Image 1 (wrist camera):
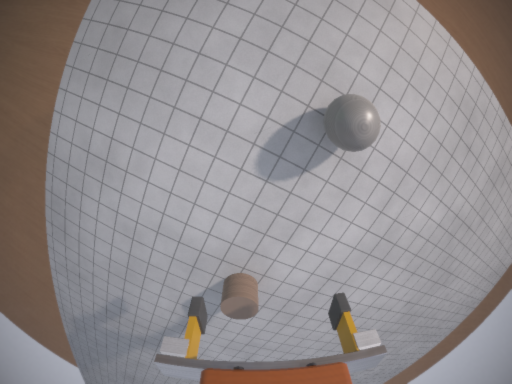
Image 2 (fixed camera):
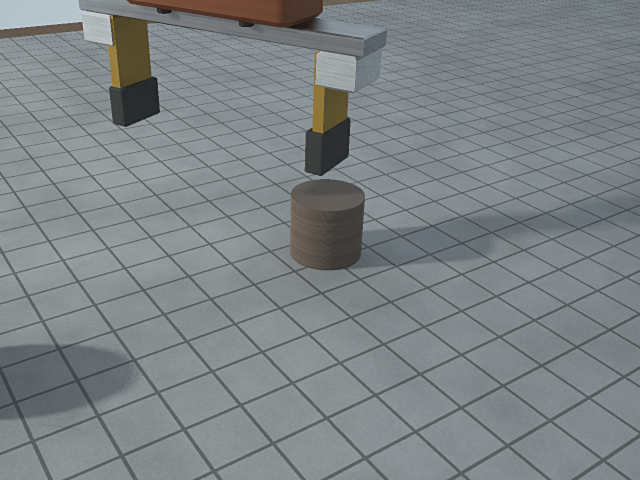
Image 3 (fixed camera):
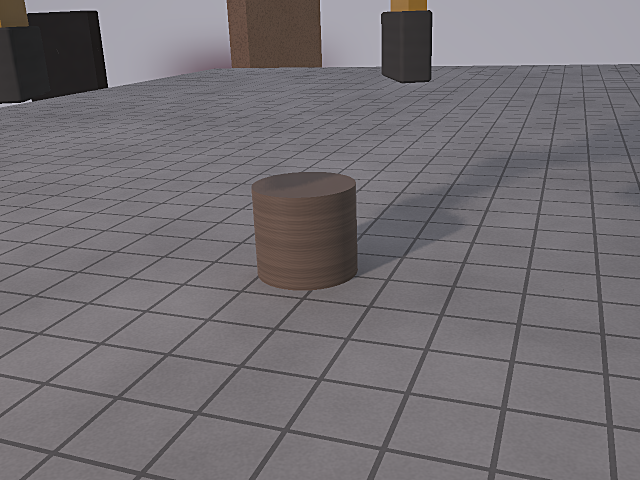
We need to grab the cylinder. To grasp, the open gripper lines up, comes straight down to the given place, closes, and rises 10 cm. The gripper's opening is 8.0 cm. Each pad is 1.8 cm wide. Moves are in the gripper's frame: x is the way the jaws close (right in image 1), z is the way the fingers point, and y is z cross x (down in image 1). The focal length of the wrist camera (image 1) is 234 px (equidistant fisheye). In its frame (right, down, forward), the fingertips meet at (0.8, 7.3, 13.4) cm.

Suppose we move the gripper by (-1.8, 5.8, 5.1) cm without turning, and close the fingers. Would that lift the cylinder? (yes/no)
yes

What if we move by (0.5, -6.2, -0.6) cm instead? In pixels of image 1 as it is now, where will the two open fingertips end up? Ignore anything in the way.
(197, 231) and (365, 228)

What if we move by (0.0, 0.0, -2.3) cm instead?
(200, 337) and (339, 332)
